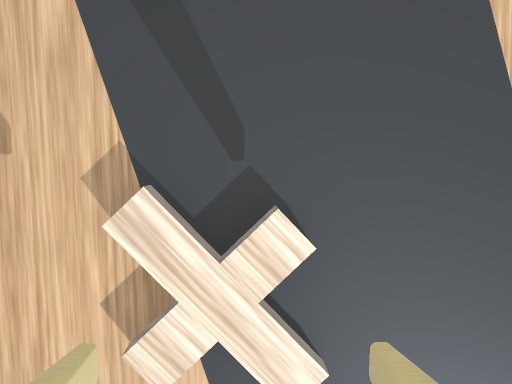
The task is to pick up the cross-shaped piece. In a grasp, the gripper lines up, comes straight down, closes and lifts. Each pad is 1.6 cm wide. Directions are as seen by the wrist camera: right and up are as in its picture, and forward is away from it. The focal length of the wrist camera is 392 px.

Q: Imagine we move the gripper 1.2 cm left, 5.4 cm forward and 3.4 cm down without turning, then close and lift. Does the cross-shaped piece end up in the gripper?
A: No

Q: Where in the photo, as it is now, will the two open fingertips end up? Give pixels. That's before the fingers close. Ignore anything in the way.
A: (118, 382) and (317, 380)

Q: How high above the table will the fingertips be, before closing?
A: 0.9 cm

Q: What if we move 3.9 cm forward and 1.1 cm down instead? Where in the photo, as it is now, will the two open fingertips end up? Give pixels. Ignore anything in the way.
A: (131, 348) and (346, 347)

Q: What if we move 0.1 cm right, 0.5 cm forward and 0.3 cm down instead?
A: (105, 364) and (368, 363)
